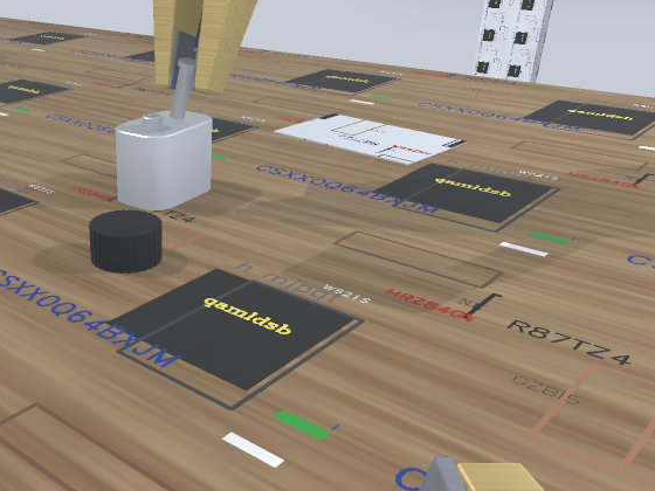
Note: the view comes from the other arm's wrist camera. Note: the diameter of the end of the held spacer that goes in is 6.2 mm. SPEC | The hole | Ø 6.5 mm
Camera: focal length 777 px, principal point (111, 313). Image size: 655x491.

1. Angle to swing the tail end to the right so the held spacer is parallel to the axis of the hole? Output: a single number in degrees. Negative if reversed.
-11

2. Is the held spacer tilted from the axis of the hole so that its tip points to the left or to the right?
left

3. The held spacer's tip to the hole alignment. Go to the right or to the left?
left

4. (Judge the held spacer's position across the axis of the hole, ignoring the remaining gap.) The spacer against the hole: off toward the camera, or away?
toward the camera

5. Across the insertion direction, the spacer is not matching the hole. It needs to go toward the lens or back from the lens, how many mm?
Back from the lens, 7 mm.

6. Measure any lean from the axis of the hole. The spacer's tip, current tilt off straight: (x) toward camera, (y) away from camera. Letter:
y

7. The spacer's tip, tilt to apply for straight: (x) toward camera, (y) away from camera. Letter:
x

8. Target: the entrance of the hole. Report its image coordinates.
(152, 115)

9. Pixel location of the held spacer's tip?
(177, 116)

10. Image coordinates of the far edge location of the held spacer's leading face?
(177, 114)

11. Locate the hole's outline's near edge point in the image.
(152, 117)

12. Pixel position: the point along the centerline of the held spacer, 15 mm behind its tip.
(184, 82)

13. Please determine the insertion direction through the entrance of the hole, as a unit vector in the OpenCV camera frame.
[0.04, 0.88, 0.47]

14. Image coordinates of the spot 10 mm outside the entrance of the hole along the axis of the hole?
(152, 91)

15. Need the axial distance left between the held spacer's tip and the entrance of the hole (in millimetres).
1

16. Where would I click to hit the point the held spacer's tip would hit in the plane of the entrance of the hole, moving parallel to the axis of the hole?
(177, 119)

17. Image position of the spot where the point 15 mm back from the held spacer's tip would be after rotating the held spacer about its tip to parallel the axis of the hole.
(177, 80)
